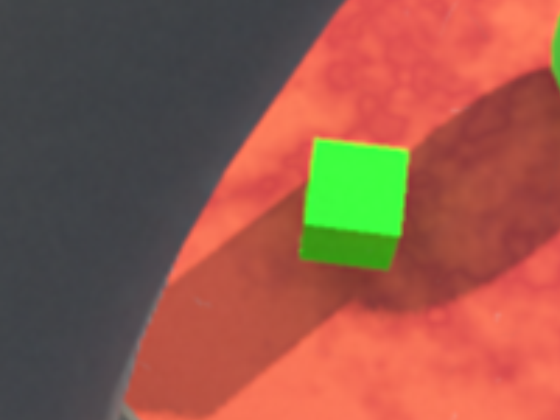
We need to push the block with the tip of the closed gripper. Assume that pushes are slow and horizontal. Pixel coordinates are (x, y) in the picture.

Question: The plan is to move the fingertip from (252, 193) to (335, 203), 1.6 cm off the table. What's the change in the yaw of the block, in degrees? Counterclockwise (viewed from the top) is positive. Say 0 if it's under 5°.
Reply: 0
